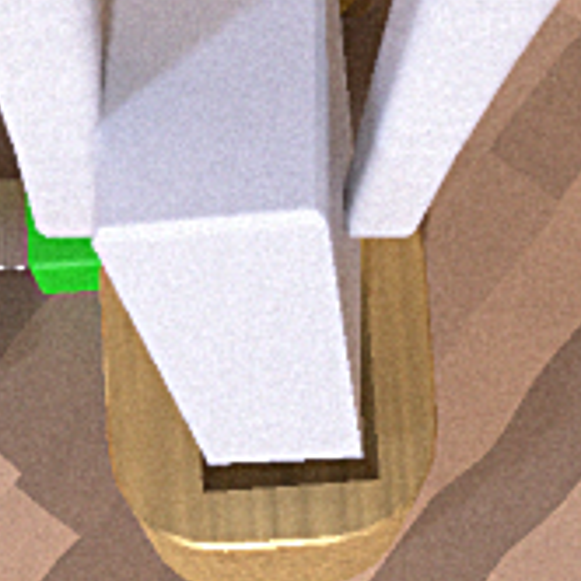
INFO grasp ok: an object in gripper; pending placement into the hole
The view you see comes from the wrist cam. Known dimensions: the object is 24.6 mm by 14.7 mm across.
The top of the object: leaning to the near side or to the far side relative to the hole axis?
Far side
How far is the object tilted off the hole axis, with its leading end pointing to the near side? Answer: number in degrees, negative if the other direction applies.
+5
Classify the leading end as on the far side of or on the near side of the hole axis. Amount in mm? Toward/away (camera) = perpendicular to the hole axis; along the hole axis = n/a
Near side, 1 mm
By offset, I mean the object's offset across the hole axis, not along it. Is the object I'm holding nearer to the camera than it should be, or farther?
It's nearer than it should be.
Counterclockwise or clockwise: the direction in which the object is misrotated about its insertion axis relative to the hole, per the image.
clockwise
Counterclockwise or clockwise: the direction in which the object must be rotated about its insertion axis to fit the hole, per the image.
counterclockwise
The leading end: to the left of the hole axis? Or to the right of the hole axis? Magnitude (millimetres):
0 mm
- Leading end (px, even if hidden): (285, 341)
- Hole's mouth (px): (282, 352)
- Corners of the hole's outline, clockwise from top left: (187, 229), (361, 213), (380, 479), (202, 492)
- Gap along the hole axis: 7 mm
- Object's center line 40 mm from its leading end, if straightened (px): (287, 155)
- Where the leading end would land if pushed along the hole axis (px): (285, 361)
